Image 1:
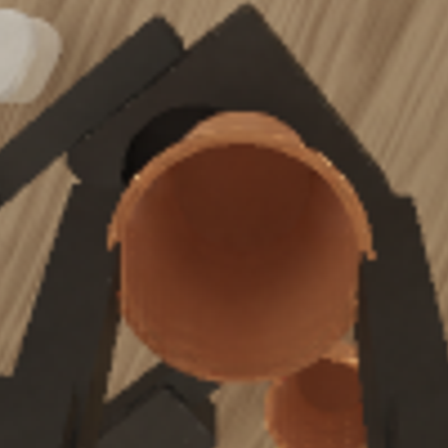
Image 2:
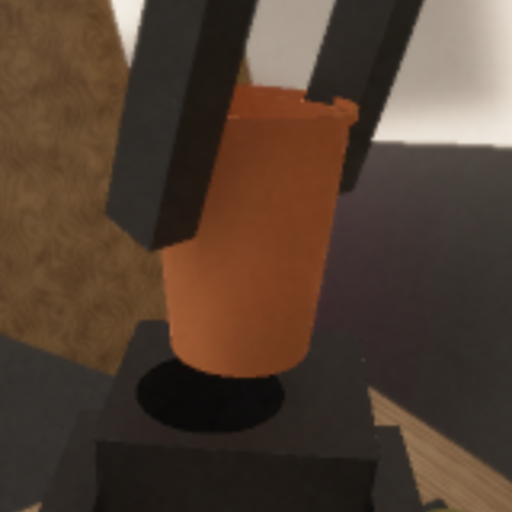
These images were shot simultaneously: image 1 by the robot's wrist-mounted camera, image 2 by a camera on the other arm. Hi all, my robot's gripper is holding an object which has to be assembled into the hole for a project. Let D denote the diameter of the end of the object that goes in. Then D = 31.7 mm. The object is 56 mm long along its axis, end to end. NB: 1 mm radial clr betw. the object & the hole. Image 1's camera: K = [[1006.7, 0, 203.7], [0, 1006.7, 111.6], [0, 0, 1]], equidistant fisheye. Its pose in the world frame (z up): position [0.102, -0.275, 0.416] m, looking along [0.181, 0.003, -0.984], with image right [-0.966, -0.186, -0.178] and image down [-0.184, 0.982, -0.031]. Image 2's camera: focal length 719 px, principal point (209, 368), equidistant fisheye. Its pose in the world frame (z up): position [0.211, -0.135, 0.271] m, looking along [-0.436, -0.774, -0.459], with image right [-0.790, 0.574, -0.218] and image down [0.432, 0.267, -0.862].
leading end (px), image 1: (242, 182)
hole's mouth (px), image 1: (195, 178)
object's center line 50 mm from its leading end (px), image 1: (240, 252)
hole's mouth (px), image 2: (210, 390)
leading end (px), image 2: (239, 341)
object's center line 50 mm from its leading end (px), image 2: (248, 126)
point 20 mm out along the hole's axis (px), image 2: (212, 311)
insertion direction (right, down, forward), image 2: [-0.02, 0.86, 0.51]
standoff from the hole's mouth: 0.008 m
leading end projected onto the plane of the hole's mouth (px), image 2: (238, 371)
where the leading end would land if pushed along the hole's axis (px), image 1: (242, 173)
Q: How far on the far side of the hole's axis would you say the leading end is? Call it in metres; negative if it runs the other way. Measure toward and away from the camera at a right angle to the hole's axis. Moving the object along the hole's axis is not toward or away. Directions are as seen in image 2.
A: 0.009
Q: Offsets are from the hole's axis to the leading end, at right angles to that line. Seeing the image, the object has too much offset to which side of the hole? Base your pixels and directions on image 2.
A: The right
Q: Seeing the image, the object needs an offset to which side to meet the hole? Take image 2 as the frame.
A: The left
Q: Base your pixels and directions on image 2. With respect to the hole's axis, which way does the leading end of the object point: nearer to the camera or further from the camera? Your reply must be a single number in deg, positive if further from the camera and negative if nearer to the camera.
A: 0
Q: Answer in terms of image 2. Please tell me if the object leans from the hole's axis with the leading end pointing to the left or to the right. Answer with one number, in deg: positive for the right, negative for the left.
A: 0
